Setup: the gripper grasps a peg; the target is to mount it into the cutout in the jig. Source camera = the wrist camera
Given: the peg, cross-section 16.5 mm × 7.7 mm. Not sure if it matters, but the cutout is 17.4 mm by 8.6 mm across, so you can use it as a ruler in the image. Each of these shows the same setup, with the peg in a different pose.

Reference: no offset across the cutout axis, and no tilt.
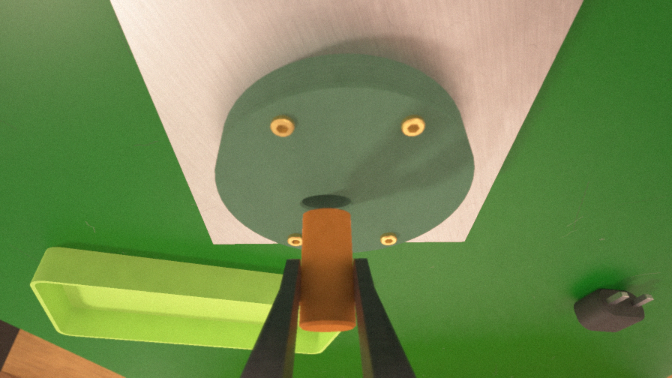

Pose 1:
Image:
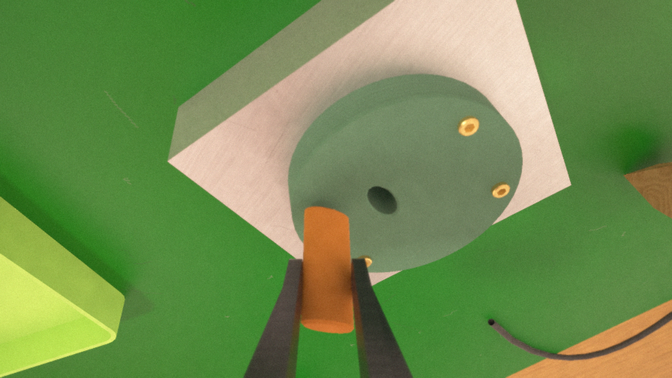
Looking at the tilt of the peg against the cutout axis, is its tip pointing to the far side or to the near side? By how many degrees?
near side, 7°
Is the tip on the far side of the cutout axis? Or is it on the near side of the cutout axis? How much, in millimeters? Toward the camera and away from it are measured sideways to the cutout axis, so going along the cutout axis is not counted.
near side, 6.4 mm
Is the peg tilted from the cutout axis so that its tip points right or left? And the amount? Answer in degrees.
right, 10°
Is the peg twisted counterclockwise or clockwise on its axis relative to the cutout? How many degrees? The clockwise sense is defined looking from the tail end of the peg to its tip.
counterclockwise, 32°
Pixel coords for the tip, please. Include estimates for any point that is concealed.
(327, 213)
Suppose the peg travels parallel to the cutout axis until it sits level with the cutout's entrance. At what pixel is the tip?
(325, 205)
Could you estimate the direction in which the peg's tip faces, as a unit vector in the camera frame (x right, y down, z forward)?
[-0.02, -0.78, 0.62]

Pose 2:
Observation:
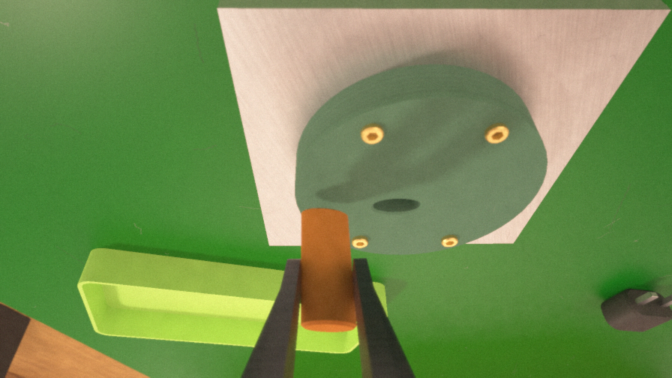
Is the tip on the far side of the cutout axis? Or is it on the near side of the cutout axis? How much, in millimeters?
near side, 7.2 mm
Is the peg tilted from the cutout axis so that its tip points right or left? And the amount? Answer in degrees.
left, 2°
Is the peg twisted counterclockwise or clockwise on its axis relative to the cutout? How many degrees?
clockwise, 13°
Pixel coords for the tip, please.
(324, 213)
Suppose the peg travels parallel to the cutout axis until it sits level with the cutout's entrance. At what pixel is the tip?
(324, 200)
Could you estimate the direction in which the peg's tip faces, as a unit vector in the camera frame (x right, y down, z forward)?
[-0.05, -0.78, 0.62]

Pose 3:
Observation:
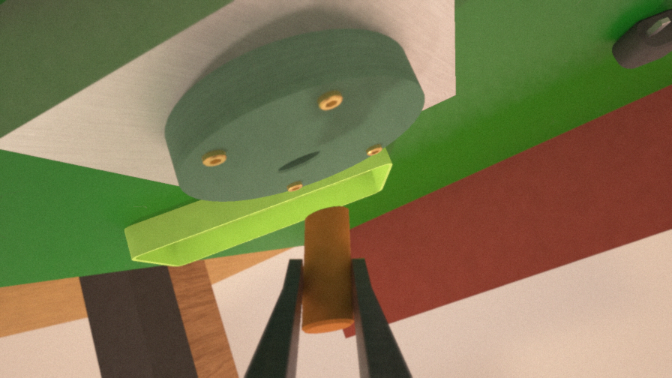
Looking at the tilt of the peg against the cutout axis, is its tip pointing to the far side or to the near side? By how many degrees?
far side, 26°
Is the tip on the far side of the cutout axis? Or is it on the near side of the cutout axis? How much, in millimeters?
near side, 2.0 mm
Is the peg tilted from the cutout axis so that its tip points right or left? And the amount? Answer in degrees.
right, 17°
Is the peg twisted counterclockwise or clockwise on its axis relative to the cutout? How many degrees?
counterclockwise, 4°
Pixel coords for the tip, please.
(326, 213)
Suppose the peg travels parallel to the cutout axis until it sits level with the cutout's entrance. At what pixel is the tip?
(305, 158)
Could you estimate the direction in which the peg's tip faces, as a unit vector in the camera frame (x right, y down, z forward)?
[-0.02, -0.78, 0.62]

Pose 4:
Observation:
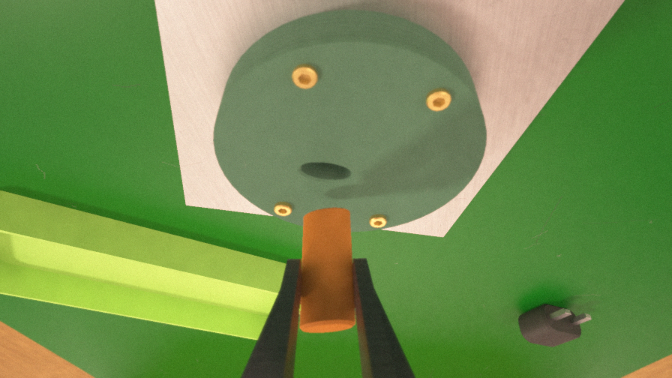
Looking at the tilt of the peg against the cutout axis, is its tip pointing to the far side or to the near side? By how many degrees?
0°
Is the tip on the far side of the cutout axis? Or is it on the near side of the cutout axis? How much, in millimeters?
far side, 12.2 mm
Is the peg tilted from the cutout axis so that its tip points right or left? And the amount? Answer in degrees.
left, 2°
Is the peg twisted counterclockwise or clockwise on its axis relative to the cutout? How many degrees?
counterclockwise, 24°
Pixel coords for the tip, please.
(326, 213)
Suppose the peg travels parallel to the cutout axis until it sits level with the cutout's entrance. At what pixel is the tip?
(327, 194)
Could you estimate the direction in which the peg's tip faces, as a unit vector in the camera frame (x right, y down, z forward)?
[-0.02, -0.78, 0.62]

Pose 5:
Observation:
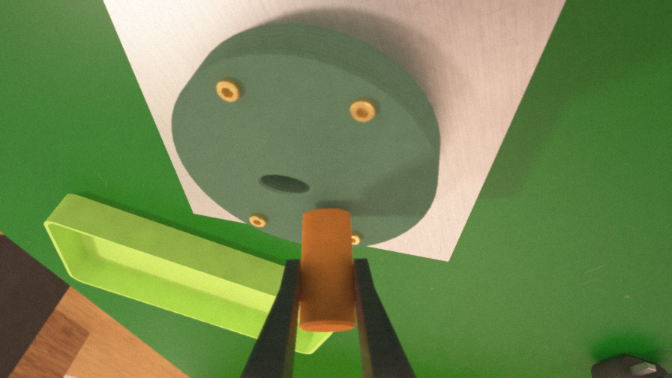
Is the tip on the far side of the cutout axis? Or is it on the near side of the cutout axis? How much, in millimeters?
far side, 5.2 mm
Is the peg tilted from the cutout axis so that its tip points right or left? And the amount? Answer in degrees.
left, 13°
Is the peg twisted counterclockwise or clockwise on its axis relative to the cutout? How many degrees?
counterclockwise, 2°
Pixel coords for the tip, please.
(326, 213)
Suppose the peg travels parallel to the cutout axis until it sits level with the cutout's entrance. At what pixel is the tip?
(327, 209)
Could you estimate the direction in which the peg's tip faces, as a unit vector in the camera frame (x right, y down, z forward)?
[-0.02, -0.78, 0.62]

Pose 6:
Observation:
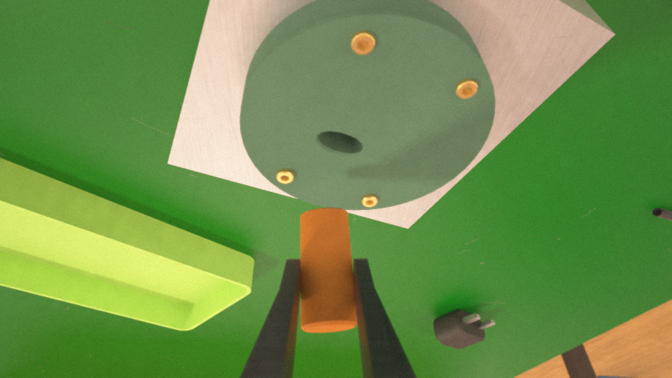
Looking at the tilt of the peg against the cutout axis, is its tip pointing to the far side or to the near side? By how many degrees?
near side, 3°
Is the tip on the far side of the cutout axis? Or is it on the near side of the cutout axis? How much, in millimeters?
far side, 13.8 mm
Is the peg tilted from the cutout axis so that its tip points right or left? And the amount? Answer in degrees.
left, 1°
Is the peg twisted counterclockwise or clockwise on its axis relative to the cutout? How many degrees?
counterclockwise, 31°
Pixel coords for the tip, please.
(323, 212)
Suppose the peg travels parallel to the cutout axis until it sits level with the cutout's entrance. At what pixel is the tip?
(322, 171)
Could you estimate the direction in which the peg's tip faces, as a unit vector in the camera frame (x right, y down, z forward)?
[-0.06, -0.79, 0.61]

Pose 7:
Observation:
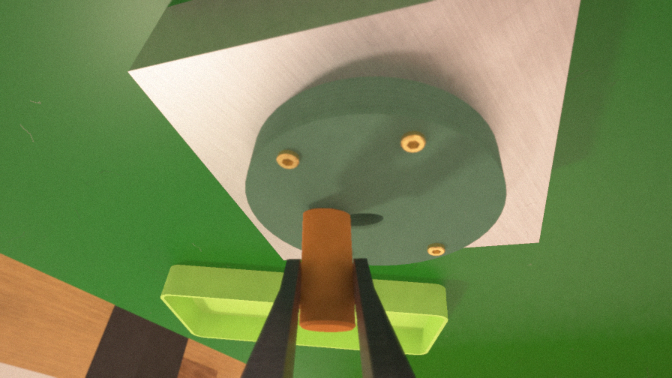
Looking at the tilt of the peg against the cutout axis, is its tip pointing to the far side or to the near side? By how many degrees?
far side, 2°
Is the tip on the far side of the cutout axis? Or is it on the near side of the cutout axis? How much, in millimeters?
near side, 4.9 mm
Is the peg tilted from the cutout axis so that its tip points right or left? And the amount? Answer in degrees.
left, 6°
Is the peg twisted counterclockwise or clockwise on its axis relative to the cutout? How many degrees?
clockwise, 25°
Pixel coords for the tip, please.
(326, 213)
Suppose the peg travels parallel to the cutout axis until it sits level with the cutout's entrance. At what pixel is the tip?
(327, 211)
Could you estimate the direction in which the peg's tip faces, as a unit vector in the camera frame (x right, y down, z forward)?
[-0.02, -0.78, 0.62]
